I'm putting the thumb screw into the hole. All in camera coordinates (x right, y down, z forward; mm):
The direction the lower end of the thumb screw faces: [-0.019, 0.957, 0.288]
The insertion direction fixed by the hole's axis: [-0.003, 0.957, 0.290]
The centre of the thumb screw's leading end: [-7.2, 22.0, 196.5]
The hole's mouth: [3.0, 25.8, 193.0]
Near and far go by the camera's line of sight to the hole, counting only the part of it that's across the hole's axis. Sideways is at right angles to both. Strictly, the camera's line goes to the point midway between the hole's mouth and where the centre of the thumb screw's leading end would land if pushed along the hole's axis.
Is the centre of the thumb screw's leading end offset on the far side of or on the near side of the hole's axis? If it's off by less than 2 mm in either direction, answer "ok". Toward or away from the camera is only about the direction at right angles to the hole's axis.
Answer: far side
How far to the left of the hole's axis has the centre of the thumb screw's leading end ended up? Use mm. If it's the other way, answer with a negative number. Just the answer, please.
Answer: 10
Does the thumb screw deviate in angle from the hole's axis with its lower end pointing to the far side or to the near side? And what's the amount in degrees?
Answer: 0°
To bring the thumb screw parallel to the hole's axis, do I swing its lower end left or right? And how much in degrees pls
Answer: 1° right
